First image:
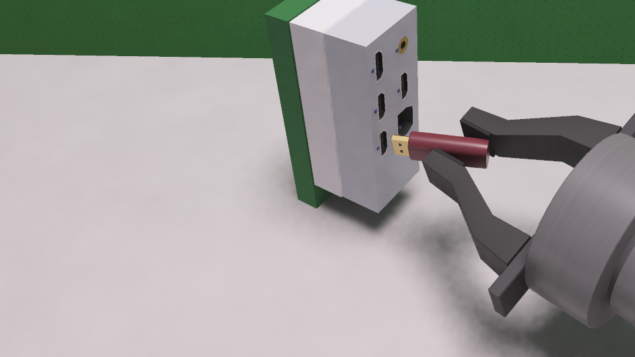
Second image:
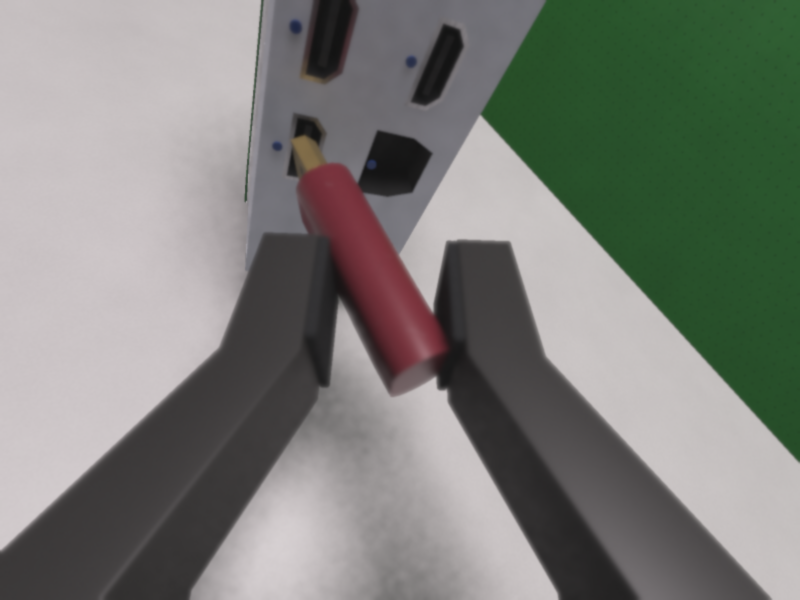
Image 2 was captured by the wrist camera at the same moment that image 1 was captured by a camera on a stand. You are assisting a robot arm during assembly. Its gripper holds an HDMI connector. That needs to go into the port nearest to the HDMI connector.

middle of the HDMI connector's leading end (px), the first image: (393, 143)
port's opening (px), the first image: (383, 142)
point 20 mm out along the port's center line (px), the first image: (416, 155)
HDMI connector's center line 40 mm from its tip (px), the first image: (473, 152)
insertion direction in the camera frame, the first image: [-0.77, -0.36, 0.52]
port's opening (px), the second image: (304, 150)
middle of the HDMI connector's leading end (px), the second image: (306, 163)
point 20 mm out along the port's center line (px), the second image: (307, 224)
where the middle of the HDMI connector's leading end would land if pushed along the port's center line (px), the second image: (305, 142)
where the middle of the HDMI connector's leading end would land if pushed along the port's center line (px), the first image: (383, 139)
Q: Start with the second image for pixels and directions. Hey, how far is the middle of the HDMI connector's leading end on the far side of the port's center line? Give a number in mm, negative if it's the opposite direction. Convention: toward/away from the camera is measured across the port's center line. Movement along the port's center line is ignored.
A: -2.1
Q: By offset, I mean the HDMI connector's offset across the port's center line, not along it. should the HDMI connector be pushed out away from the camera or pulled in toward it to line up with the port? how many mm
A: pushed out away from the camera, 2.1 mm
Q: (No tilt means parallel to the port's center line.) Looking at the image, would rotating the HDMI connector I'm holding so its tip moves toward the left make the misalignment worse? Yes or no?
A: Yes
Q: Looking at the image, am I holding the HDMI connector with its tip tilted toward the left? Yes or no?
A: Yes
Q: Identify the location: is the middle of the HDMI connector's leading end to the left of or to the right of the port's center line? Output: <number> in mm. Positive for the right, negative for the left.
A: 0.3
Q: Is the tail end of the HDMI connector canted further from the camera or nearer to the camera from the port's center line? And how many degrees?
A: further, 3°
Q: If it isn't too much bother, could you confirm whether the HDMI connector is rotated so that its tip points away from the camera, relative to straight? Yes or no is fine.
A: No
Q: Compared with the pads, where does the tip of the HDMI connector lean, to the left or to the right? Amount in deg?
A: left, 28°
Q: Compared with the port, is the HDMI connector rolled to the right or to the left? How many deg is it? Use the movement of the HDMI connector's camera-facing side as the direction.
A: left, 18°
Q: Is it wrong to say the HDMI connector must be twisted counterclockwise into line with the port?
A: Yes
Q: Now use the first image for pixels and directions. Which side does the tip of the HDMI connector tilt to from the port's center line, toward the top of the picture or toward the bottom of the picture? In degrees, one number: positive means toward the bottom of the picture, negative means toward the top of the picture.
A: 15
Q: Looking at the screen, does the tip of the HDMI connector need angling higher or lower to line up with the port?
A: Higher
